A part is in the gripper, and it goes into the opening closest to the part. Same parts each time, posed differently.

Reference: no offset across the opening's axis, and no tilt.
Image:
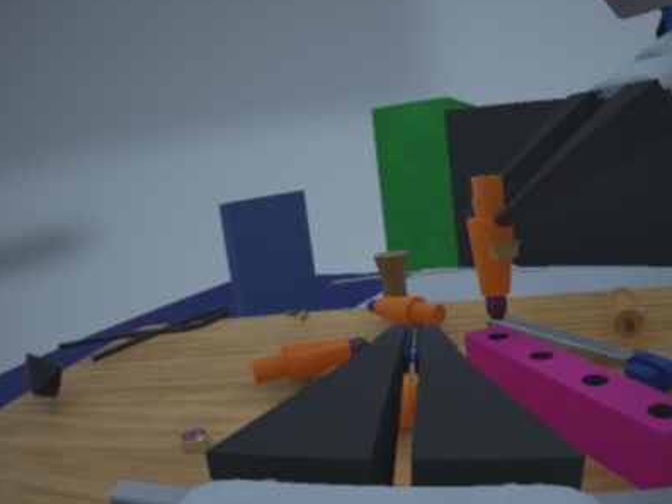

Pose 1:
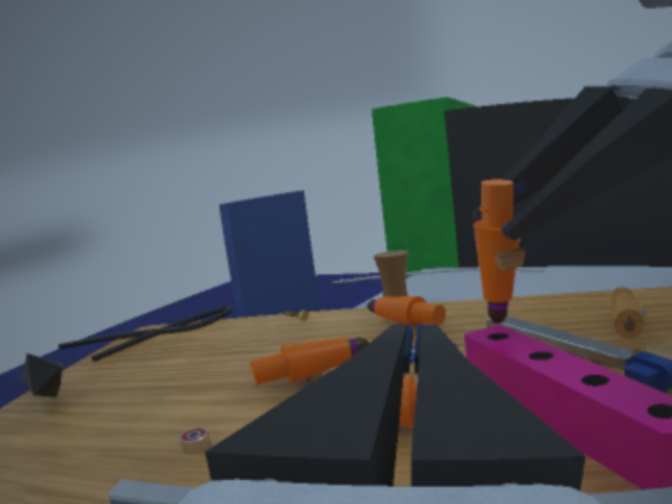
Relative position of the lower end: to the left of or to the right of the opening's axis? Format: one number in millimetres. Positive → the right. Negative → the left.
0
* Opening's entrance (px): (498, 336)
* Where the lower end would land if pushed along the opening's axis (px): (498, 334)

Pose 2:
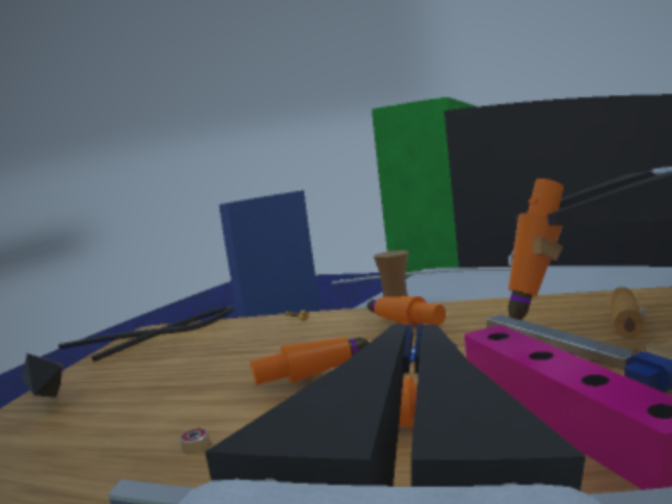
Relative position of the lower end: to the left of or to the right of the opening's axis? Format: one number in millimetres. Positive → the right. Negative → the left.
10
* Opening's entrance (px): (498, 336)
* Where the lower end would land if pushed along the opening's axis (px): (516, 338)

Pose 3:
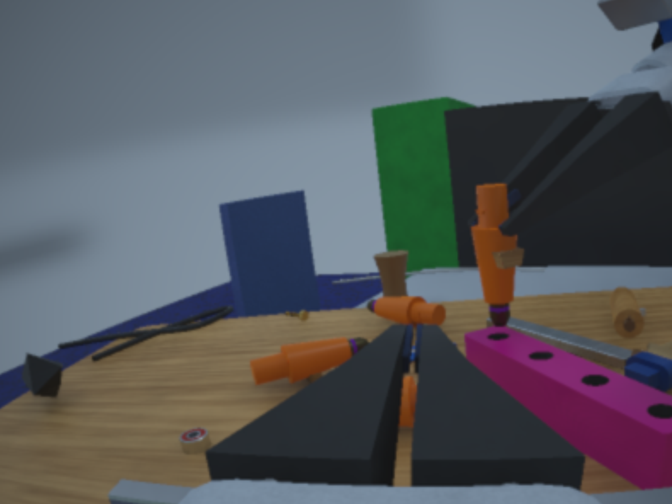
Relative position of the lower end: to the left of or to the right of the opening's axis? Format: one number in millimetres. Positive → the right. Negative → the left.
2
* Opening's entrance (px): (498, 336)
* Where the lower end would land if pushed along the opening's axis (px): (500, 334)

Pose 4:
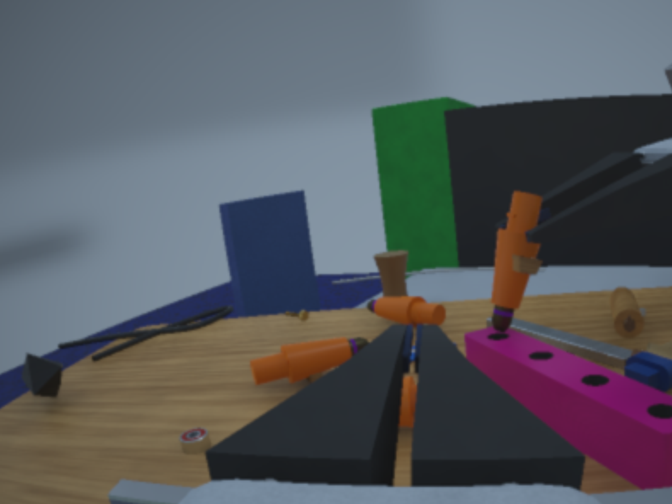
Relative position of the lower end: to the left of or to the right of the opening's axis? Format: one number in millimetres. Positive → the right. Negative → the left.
1
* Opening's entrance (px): (498, 336)
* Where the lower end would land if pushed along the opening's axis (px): (499, 333)

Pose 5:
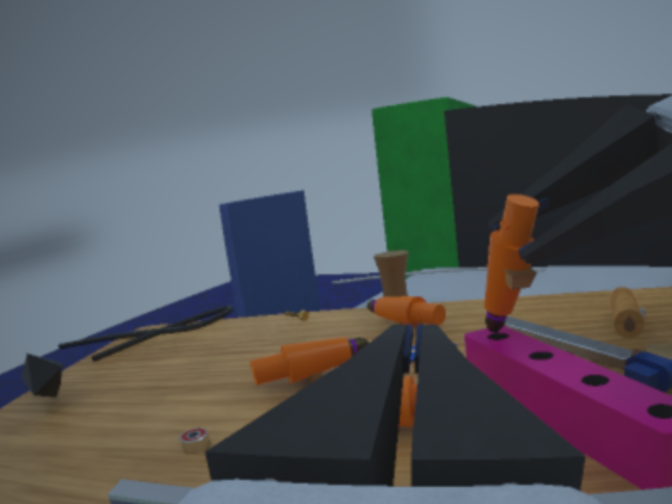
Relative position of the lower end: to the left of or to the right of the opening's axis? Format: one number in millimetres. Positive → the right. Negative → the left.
-3
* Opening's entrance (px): (498, 336)
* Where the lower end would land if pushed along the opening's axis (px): (493, 334)
